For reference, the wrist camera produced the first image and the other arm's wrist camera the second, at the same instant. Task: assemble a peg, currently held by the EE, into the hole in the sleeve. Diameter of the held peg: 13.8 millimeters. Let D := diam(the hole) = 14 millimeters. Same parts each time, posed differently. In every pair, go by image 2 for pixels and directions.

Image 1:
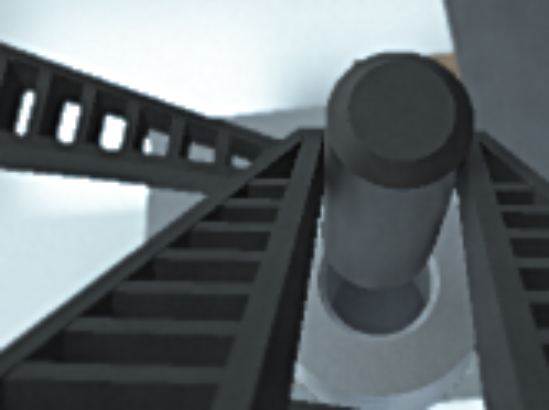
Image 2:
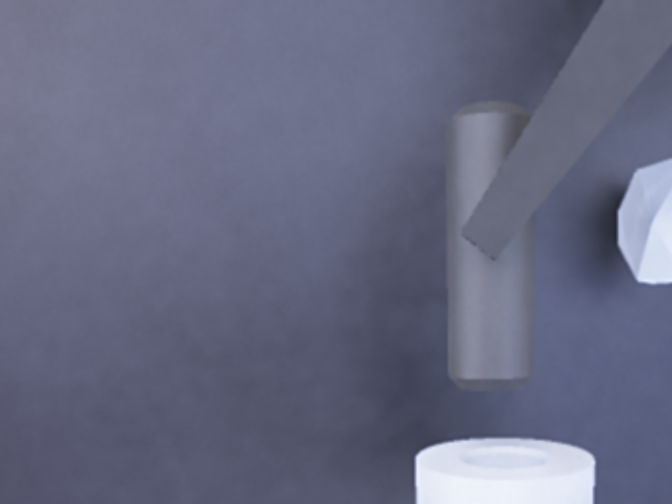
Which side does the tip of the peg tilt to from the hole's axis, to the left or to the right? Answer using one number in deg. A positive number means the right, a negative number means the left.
0
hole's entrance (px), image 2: (504, 457)
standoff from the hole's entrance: 11.5 mm

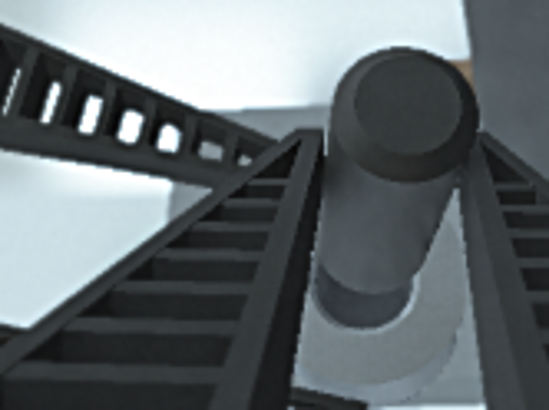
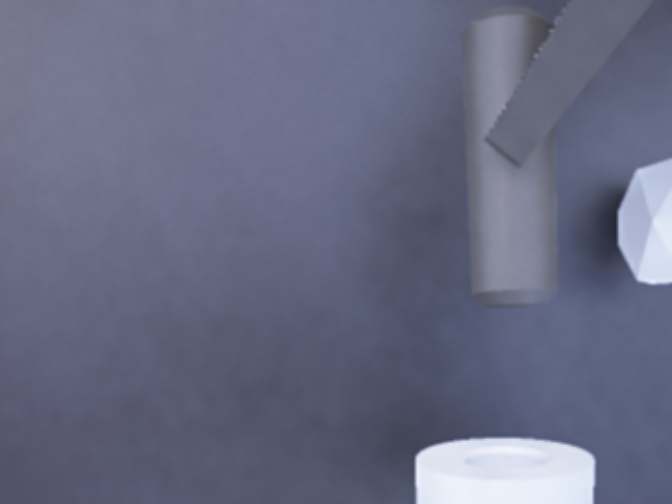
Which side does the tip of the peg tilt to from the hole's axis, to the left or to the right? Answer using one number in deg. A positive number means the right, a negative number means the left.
3
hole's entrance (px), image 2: (504, 457)
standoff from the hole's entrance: 24.6 mm

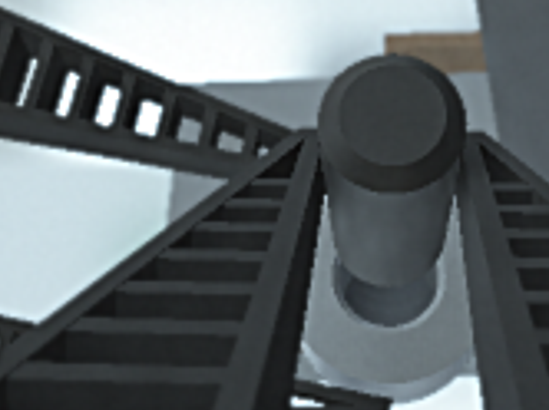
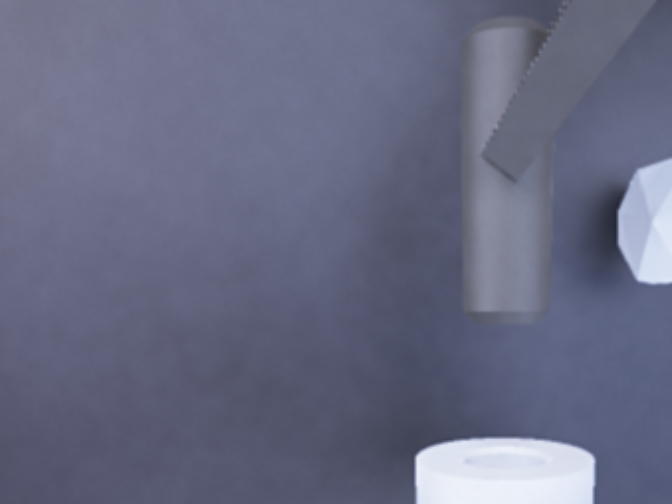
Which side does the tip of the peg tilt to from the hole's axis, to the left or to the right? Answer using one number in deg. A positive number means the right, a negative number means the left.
0
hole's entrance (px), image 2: (504, 457)
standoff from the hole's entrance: 21.9 mm

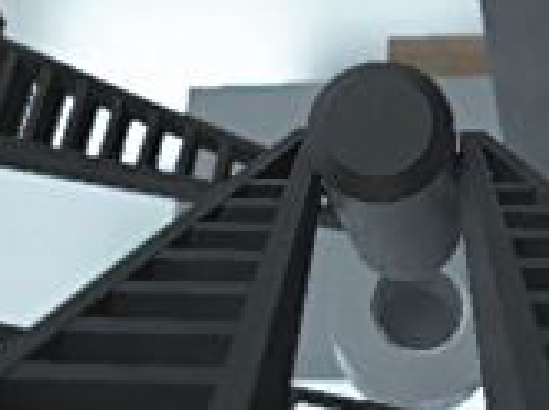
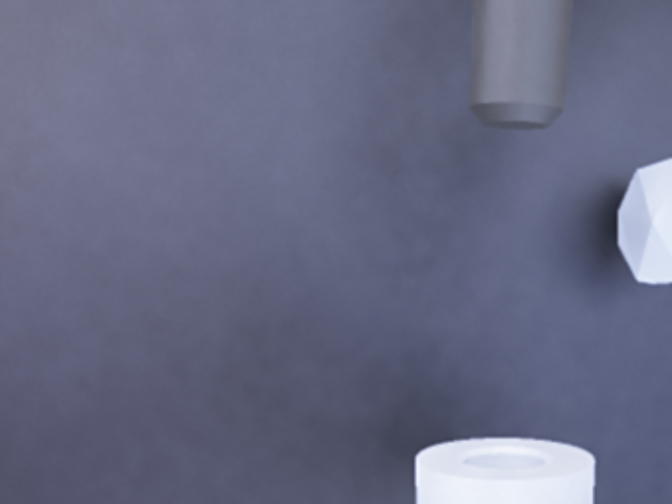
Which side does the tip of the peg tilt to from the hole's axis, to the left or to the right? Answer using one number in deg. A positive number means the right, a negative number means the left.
-3
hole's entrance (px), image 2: (504, 457)
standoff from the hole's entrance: 50.1 mm

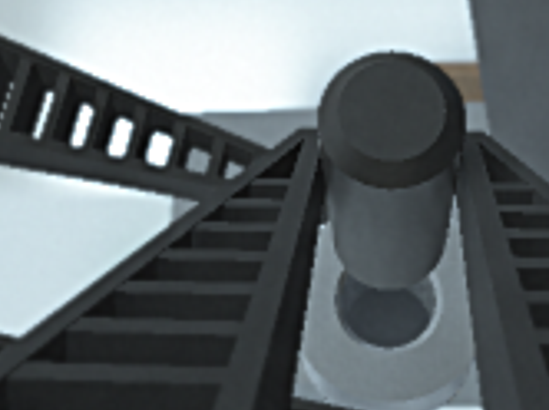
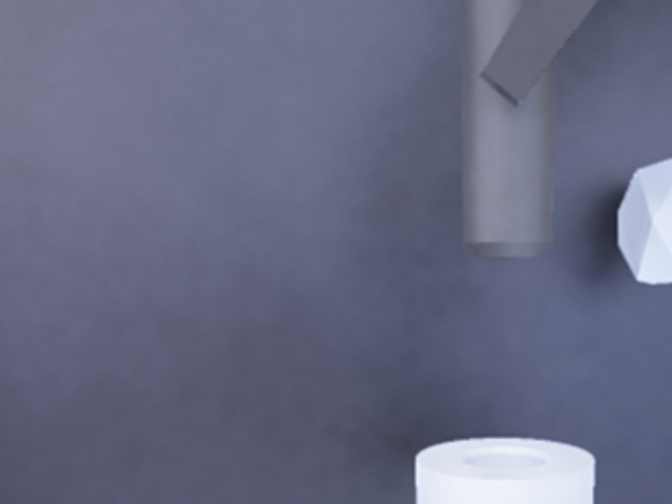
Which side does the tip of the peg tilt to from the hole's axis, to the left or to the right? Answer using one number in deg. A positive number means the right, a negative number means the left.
0
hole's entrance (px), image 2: (504, 457)
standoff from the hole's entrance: 31.9 mm
